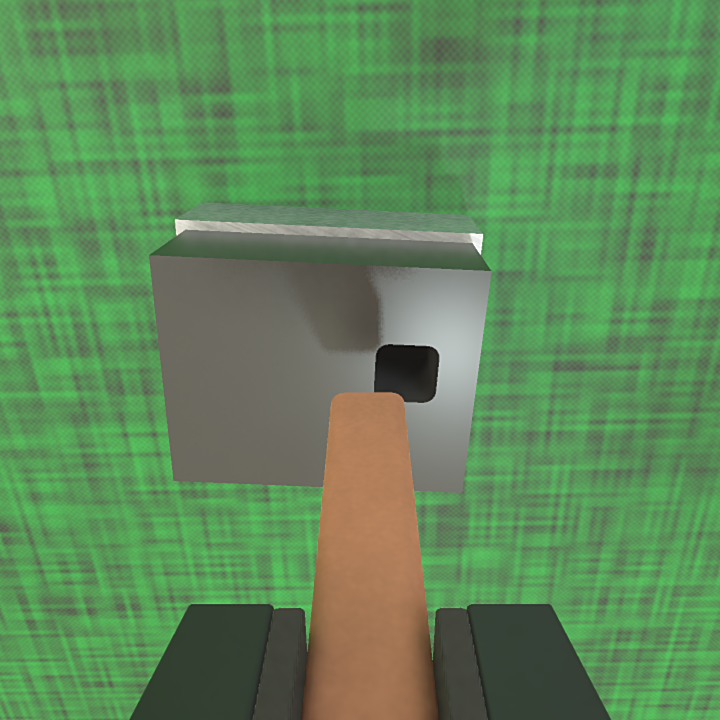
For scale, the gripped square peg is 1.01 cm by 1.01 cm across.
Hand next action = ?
Tilt the gripped square peg's tail end 4 degrees to the near side, pivoting on its tip. Turn it 3 degrees clockwise, as seen from its tail end. Shift the gripped square peg 6.3 mm right and 1.7 mm to the far side. Then slide it straight in.
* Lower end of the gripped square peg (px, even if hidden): (367, 421)
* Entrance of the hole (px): (406, 374)
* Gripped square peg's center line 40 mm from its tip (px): (369, 697)
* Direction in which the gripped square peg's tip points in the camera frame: [-0.01, -0.47, 0.88]
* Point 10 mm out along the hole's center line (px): (409, 401)
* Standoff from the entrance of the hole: 18.4 mm
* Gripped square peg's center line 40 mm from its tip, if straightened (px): (362, 674)
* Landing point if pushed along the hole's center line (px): (368, 367)
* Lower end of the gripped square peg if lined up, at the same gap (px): (412, 429)
